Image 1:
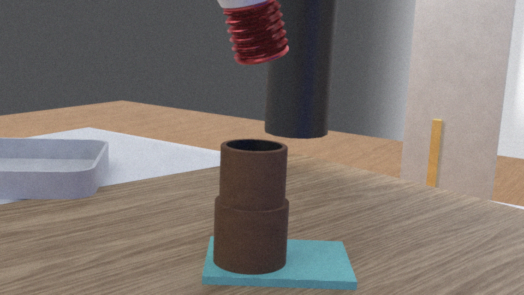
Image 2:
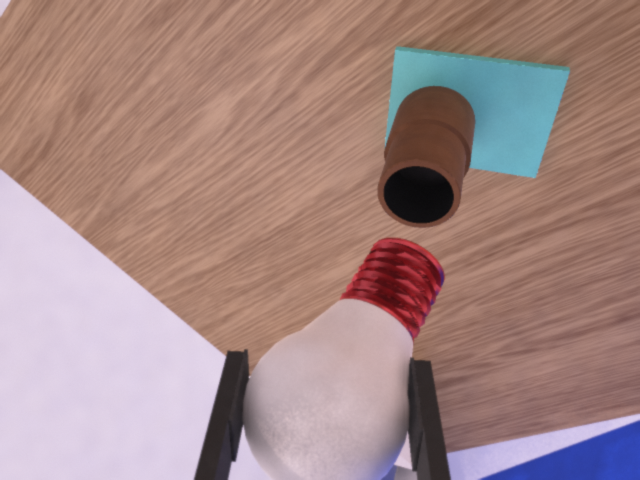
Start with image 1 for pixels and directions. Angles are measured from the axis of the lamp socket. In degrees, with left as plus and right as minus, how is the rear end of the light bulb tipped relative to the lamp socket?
+15°

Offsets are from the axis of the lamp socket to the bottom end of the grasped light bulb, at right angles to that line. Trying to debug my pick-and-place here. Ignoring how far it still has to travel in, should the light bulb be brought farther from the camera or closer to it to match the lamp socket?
Closer

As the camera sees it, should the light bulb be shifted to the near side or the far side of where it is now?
the near side

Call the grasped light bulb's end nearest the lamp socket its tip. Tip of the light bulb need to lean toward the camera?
Yes

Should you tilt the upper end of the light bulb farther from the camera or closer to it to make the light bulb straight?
farther

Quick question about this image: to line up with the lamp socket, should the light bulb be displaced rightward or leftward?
It should be displaced leftward.

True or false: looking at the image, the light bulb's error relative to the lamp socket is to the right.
True
